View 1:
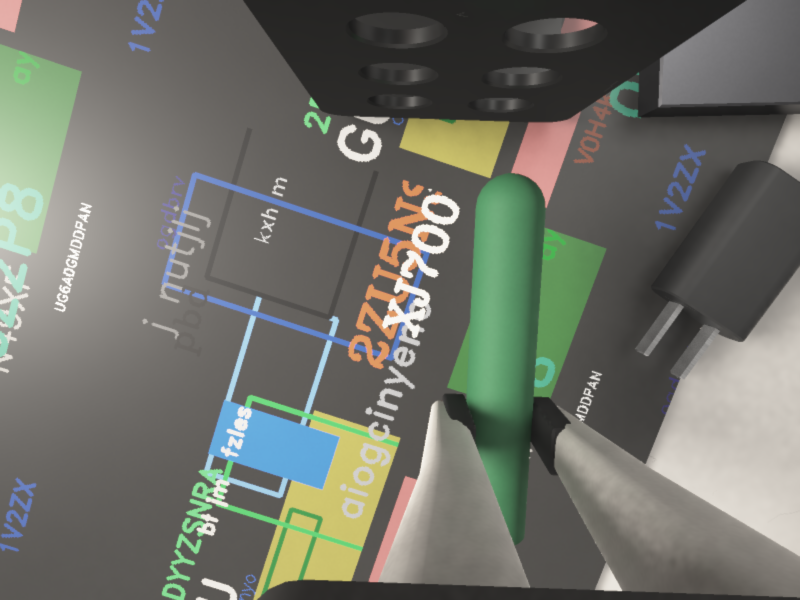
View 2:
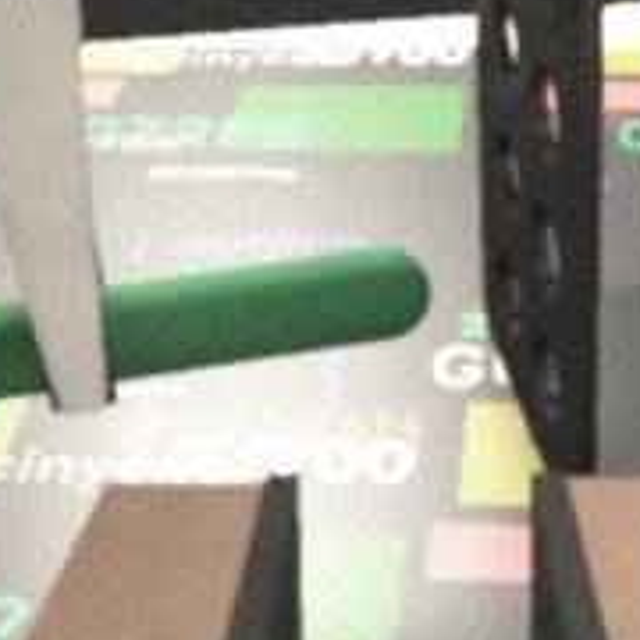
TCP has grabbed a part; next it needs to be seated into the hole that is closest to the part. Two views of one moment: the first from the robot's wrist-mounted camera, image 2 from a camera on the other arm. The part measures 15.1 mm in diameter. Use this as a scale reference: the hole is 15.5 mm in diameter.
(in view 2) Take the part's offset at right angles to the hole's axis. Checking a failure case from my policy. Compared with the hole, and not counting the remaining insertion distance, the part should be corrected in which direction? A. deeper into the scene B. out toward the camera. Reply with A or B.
B

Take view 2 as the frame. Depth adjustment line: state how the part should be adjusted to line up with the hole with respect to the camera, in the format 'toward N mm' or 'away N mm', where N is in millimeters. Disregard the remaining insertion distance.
toward 2.0 mm

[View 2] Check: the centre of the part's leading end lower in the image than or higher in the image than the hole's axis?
lower

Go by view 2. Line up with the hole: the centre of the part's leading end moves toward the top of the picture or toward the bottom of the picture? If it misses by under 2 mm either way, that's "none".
up
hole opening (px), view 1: (521, 78)
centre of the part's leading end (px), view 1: (512, 173)
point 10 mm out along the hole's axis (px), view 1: (518, 128)
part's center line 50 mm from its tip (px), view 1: (499, 397)
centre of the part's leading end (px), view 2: (429, 286)
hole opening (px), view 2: (543, 251)
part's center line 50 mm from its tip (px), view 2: (113, 334)
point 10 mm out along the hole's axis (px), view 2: (483, 260)
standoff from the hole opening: 19.0 mm
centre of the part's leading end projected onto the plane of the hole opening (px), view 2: (543, 269)
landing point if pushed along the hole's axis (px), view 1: (517, 83)

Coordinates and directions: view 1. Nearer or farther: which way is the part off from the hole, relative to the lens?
Farther

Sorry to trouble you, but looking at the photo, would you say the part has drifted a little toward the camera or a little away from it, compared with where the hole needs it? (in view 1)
away
